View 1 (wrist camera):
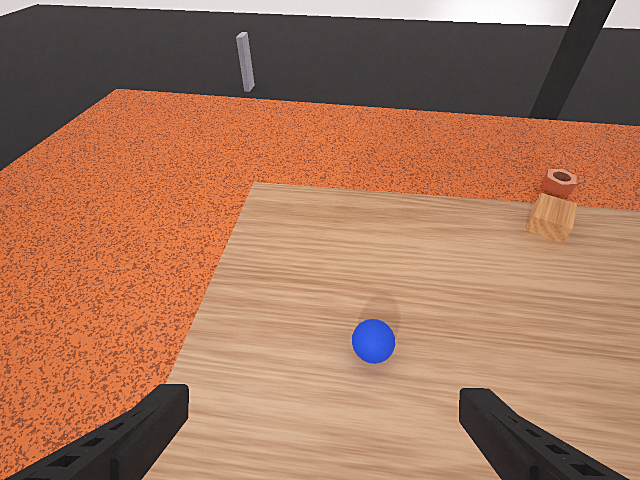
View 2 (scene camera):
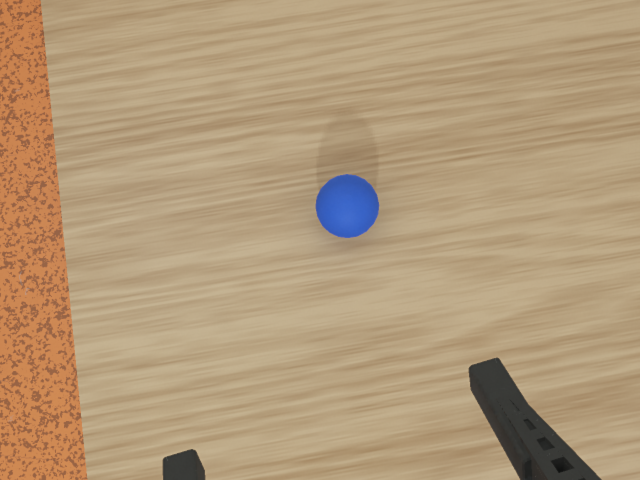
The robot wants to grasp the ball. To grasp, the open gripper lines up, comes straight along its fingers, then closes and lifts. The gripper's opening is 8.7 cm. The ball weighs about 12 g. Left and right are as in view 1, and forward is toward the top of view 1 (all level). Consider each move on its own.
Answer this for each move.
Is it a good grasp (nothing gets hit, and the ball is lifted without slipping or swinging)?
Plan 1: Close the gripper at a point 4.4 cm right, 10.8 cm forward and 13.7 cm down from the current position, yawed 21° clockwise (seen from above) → Yes
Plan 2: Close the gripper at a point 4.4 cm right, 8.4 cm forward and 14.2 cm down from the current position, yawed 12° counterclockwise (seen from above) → No
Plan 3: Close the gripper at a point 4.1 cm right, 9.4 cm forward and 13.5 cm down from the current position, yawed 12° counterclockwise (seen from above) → Yes
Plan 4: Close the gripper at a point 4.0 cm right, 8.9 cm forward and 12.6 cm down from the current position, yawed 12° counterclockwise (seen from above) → No
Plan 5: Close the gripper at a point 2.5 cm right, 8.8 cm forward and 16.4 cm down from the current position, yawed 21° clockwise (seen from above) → No
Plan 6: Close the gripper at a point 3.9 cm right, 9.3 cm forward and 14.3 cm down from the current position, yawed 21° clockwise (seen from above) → Yes
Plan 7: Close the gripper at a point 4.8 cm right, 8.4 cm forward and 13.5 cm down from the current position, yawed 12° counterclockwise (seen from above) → No
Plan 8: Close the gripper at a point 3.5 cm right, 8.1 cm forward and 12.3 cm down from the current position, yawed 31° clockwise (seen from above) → No
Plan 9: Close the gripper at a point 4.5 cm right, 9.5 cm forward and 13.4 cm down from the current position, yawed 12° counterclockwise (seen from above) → Yes
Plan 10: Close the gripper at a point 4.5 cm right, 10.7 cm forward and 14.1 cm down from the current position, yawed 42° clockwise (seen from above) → Yes
